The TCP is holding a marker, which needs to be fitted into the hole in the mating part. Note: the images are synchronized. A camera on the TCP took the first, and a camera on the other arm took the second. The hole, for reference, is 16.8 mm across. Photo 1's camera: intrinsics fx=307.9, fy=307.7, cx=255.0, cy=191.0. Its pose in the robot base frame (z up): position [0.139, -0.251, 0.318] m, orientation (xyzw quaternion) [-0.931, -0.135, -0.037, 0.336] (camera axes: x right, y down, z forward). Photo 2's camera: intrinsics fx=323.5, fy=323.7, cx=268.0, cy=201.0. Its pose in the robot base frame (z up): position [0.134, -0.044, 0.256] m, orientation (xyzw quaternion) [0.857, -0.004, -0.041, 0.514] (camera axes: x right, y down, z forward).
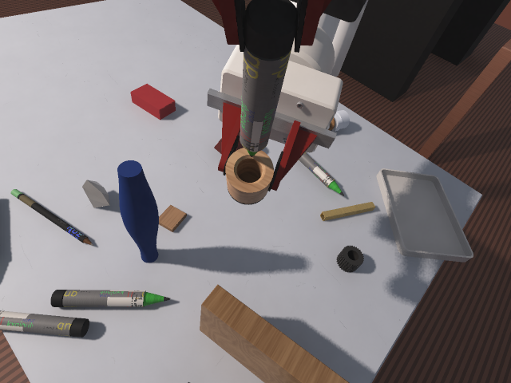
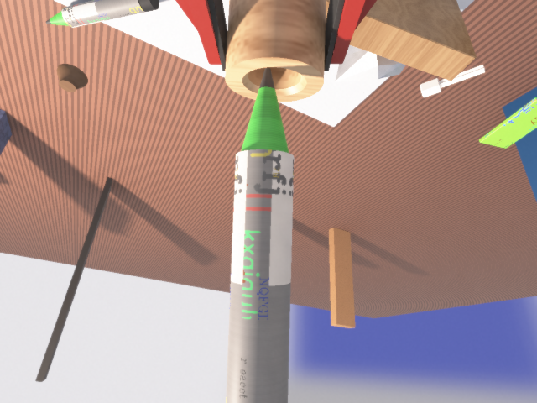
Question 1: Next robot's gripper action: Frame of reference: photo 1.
Move the marker 9.3 mm toward the camera. Then push it straight in.

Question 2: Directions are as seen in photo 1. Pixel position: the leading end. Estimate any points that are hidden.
[251, 155]

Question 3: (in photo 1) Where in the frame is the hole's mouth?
[249, 169]

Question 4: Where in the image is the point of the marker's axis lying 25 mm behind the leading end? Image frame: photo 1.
[254, 139]

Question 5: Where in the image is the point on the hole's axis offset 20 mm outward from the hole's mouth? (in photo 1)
[251, 157]

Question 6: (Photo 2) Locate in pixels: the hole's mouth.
[274, 83]

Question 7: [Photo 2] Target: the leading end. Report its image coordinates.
[267, 69]

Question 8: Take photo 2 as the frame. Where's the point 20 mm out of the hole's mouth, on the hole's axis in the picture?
[271, 145]

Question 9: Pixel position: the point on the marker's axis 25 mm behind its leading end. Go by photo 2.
[264, 154]

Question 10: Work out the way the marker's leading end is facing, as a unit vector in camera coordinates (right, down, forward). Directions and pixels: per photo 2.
[0.03, -1.00, 0.09]

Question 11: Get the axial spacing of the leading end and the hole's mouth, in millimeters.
0.2

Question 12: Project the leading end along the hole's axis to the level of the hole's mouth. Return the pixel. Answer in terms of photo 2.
[267, 68]

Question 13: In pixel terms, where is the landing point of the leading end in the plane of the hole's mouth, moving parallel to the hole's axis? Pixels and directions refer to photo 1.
[251, 156]
